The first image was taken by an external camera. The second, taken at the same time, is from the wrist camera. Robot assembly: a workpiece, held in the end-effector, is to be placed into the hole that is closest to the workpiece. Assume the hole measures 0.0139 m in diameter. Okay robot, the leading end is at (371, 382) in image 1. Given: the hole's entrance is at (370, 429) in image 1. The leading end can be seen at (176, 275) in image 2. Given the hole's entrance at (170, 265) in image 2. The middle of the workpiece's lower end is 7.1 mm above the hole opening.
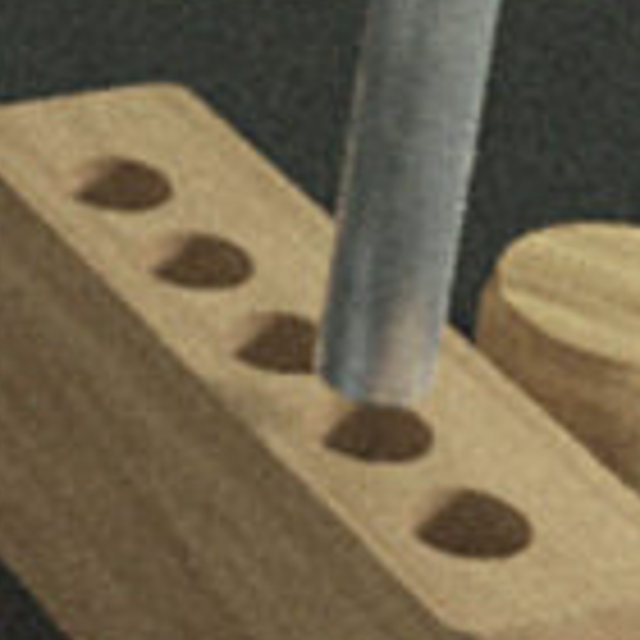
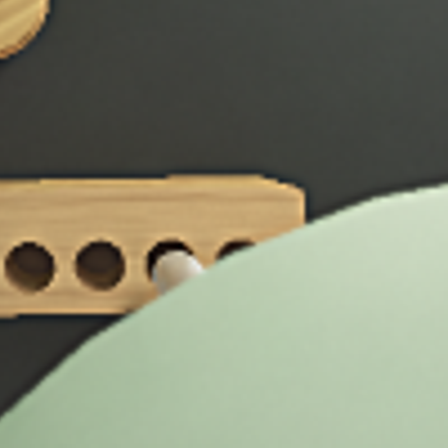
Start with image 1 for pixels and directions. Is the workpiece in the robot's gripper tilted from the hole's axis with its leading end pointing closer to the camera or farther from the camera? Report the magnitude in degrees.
0 deg
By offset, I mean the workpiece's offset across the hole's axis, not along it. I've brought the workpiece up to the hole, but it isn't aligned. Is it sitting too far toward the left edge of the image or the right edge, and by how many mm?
The left edge, 0.7 mm
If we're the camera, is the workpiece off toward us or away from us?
toward us
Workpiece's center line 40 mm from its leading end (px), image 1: (424, 59)
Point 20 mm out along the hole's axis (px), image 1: (396, 273)
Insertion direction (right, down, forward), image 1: [-0.05, 0.91, 0.41]
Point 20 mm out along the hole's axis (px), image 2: (177, 276)
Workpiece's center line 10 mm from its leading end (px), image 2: (180, 281)
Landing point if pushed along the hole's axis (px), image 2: (174, 271)
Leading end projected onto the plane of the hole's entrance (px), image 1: (362, 437)
